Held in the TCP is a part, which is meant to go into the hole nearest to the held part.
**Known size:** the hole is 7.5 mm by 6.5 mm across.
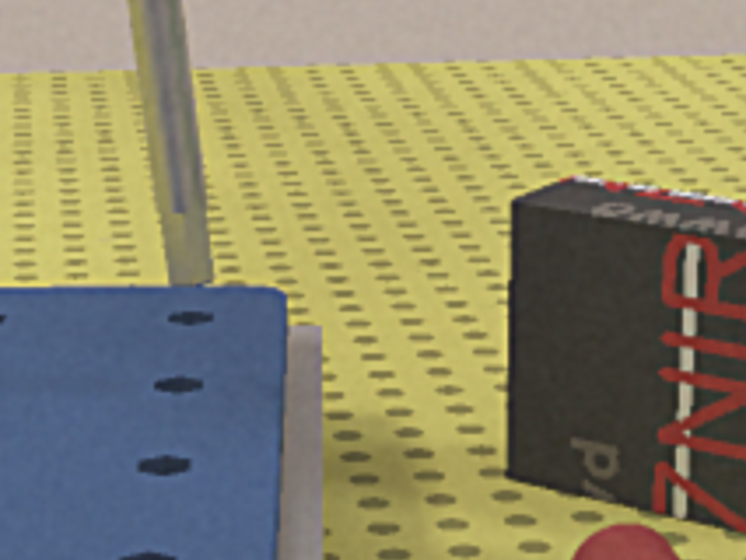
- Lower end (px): [192, 282]
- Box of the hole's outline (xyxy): [153, 376, 203, 393]
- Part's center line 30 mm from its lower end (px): [161, 53]
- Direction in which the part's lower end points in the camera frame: [0.10, 0.94, 0.33]
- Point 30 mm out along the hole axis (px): [171, 165]
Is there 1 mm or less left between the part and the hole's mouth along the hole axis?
No
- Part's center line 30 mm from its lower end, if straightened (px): [184, 53]
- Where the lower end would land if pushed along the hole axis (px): [195, 388]
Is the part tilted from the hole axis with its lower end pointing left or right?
Right
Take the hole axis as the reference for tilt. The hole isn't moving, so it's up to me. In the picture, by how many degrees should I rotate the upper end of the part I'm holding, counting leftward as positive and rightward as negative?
-6°
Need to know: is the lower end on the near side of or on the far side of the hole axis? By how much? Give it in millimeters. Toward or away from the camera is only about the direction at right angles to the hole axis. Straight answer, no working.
Near side, 1.5 mm
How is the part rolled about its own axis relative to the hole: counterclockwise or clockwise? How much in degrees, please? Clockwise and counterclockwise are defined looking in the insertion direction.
Hard to tell from this view: somewhere between 23° clockwise and 8° counterclockwise. A closer look or another angle would help.
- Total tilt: 6°
